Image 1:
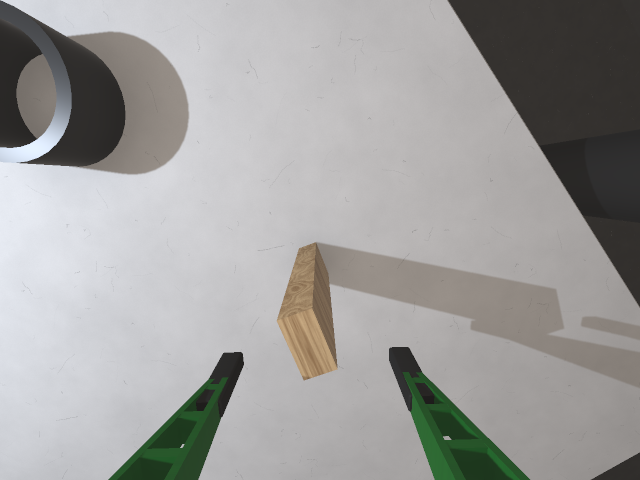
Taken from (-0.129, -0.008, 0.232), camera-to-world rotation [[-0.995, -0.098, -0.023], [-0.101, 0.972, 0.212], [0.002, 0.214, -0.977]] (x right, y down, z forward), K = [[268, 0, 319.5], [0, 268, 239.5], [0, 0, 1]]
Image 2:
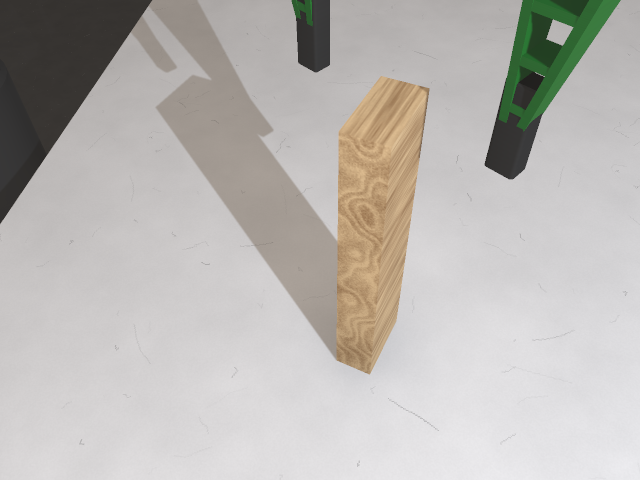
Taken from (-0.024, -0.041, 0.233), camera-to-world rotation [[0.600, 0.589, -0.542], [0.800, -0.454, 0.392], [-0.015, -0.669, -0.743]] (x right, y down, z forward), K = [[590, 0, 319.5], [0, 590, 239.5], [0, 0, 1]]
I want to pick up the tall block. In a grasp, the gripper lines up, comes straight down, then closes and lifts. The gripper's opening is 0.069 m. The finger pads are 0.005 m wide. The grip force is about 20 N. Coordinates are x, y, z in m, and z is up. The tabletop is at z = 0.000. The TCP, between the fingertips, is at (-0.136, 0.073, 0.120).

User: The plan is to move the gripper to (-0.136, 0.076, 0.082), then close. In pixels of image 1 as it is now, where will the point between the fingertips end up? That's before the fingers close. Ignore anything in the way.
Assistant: (316, 322)

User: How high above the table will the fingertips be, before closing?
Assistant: 0.082 m

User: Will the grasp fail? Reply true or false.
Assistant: false

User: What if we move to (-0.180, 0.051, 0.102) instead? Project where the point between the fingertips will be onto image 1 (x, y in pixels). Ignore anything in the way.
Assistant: (404, 305)

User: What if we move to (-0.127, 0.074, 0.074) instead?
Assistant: (303, 312)

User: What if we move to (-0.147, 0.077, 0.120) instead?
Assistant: (337, 366)

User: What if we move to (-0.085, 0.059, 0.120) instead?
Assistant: (209, 320)

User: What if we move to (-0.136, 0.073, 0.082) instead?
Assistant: (316, 316)

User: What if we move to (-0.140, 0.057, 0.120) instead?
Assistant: (328, 327)

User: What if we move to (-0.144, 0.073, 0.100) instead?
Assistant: (330, 334)

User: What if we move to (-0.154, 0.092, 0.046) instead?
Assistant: (338, 318)
